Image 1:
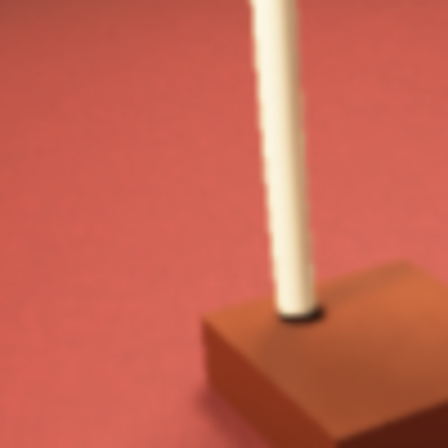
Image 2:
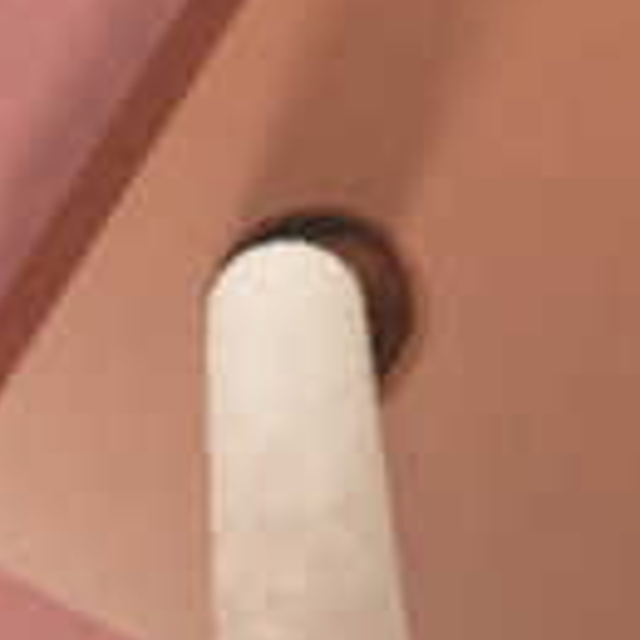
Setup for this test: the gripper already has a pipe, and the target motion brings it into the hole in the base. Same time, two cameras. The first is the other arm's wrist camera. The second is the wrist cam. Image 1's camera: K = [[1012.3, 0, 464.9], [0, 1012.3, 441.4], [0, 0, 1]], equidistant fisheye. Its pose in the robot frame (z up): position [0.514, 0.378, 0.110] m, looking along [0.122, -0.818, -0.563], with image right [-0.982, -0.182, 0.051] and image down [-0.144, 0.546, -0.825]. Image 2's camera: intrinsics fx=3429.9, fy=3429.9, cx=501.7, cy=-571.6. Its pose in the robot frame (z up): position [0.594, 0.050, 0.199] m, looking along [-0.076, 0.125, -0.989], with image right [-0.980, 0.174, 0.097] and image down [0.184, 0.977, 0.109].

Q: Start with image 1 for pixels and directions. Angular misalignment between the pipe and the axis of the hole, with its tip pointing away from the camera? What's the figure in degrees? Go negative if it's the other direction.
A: 5
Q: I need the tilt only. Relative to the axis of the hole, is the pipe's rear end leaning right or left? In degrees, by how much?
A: 3 deg left
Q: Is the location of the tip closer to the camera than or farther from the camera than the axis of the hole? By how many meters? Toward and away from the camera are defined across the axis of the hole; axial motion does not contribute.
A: 0.002 m farther
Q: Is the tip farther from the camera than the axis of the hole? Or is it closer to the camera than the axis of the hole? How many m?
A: 0.002 m farther
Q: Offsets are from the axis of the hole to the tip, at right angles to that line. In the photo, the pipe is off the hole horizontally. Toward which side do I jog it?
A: The right side
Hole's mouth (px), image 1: (302, 312)
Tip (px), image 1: (297, 304)
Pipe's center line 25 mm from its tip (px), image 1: (290, 227)
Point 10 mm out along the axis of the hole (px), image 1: (301, 281)
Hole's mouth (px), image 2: (317, 316)
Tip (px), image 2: (285, 316)
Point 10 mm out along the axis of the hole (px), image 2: (324, 373)
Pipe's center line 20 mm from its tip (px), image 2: (297, 467)
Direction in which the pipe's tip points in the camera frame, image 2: [-0.10, -0.20, 0.97]
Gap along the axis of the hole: 0.002 m
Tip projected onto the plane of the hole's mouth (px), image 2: (284, 306)
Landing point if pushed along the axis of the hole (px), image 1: (297, 310)
